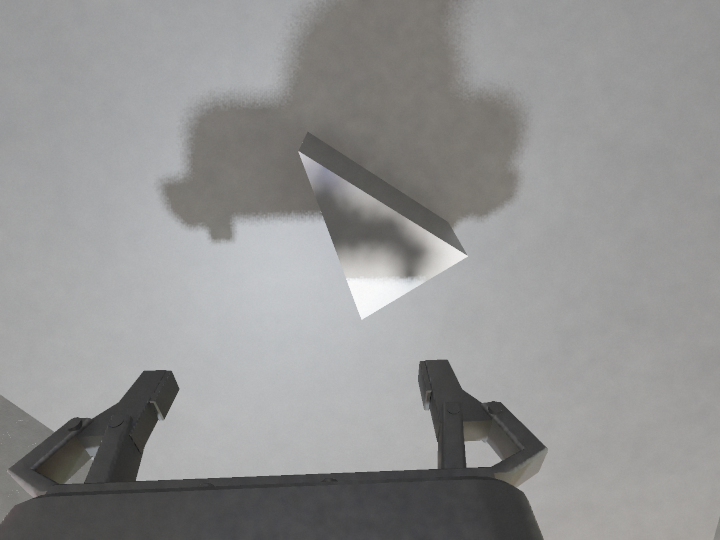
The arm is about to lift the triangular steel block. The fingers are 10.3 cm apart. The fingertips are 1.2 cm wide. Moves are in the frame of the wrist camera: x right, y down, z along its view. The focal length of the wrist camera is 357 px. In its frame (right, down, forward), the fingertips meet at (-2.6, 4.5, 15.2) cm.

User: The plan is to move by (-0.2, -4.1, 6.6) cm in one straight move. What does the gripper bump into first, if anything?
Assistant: The table

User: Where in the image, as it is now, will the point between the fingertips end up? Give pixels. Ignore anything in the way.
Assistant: (313, 275)
